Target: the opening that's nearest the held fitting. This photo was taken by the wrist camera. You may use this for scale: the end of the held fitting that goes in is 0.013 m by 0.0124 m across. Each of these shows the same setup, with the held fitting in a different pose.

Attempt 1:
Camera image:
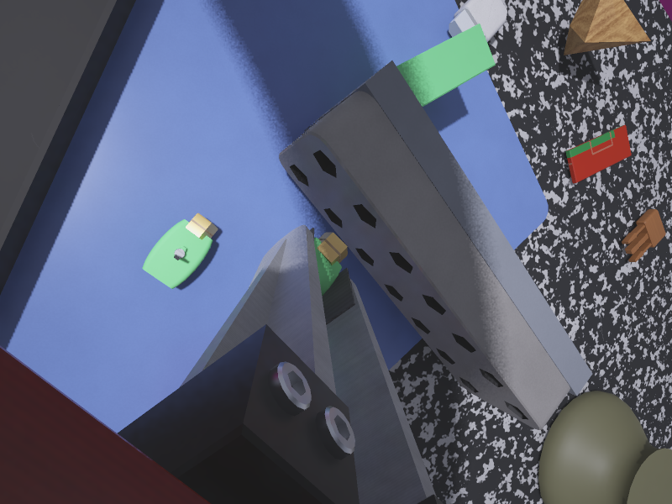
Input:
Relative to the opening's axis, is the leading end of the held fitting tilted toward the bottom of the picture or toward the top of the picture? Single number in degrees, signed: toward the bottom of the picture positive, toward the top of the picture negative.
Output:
0

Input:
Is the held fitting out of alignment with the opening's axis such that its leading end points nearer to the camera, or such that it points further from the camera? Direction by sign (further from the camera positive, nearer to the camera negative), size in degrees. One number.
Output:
0
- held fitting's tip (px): [337, 242]
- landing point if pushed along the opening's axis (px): [365, 215]

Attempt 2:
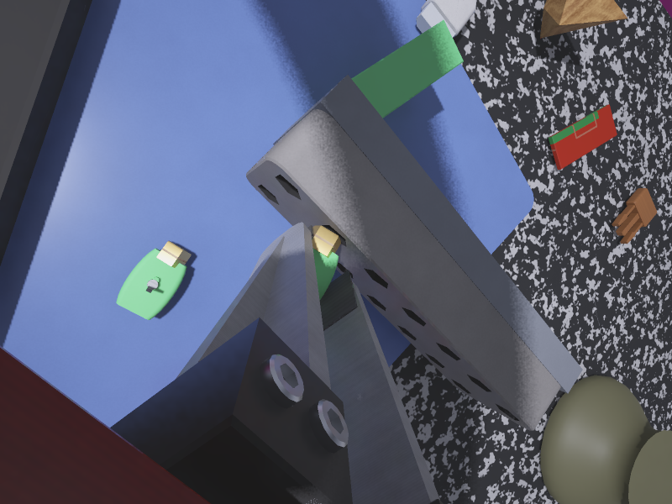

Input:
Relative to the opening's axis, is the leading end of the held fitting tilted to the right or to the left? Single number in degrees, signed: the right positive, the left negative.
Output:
-11

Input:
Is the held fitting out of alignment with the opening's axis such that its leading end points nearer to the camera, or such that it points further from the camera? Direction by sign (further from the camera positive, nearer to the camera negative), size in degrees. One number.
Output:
-3
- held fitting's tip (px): [328, 232]
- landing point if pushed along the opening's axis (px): [330, 230]

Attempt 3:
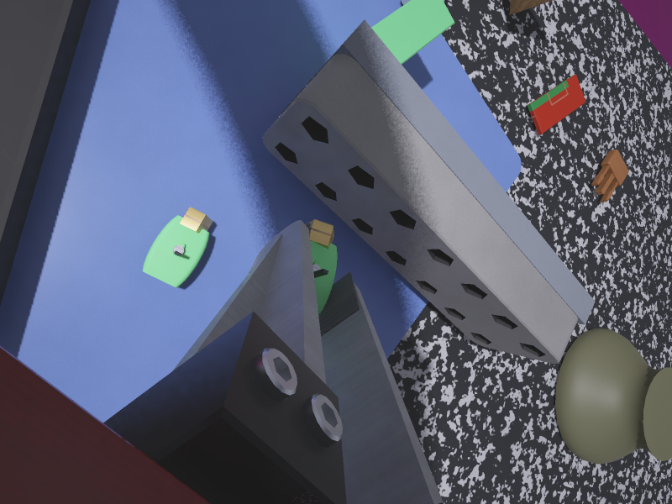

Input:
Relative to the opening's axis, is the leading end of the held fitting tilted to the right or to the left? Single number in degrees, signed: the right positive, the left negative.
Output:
-18

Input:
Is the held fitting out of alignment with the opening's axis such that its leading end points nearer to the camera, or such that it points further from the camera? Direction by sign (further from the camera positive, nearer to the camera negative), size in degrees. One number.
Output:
7
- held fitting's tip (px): [321, 227]
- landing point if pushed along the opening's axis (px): [356, 179]

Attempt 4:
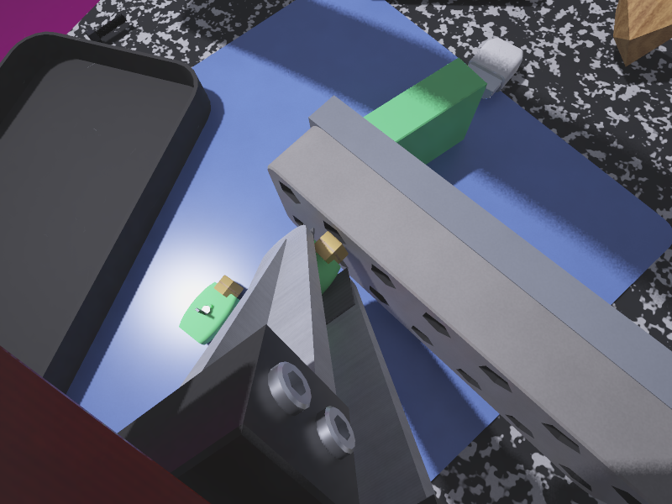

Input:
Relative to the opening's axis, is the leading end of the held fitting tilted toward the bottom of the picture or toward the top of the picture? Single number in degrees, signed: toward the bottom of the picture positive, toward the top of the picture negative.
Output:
0

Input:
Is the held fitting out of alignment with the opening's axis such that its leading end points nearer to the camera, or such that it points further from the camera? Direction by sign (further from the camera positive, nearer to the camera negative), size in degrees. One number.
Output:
-4
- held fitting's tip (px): [336, 241]
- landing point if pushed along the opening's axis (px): [341, 237]
